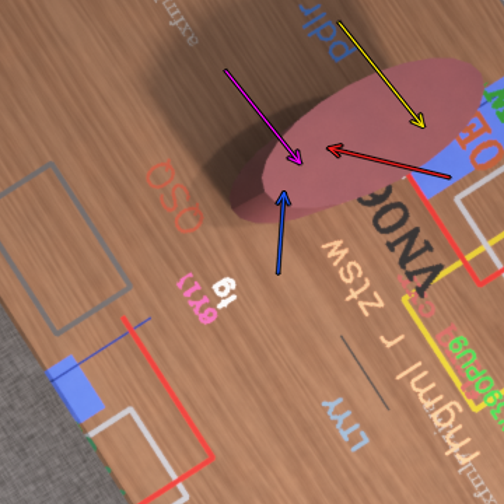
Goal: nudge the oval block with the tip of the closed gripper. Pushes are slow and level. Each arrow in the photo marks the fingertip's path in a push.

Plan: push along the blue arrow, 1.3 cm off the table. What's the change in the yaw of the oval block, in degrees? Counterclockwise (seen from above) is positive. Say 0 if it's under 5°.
-15
